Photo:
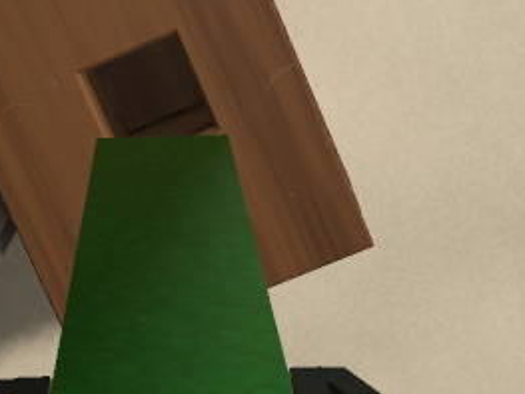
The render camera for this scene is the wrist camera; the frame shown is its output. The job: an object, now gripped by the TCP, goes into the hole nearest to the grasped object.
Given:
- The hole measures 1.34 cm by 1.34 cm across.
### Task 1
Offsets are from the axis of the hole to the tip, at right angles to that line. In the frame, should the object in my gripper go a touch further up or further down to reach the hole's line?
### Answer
up

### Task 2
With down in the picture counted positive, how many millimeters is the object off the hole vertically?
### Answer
1.4 mm

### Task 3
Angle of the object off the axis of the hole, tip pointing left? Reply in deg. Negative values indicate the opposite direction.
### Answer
3

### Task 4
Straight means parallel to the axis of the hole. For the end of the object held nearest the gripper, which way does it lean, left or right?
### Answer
right

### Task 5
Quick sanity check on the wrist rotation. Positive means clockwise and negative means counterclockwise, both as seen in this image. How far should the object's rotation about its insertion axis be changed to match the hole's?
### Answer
-22°

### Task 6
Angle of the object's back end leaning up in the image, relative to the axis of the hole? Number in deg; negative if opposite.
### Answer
1

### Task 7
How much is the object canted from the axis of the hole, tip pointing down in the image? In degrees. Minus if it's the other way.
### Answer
1

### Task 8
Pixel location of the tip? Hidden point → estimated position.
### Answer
(164, 198)

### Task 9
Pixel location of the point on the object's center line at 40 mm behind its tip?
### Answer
(169, 355)

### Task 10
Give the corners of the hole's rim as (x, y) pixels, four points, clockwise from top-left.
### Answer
(79, 74), (174, 34), (214, 127), (121, 166)

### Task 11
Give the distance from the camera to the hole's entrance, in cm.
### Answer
16.9 cm

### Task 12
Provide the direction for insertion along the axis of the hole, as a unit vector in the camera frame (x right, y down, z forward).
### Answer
[0.03, -0.15, 0.99]

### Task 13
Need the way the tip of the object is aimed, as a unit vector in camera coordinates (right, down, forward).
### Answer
[-0.02, -0.13, 0.99]

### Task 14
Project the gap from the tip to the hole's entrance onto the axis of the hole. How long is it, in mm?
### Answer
Unclear when looking along the axis: probably 33 to 51 mm. A side view would settle it.

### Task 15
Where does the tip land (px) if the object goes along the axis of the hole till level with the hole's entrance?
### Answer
(174, 111)

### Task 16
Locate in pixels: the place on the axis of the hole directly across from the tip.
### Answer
(128, 185)

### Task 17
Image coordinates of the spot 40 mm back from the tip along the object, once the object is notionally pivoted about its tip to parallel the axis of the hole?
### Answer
(143, 365)
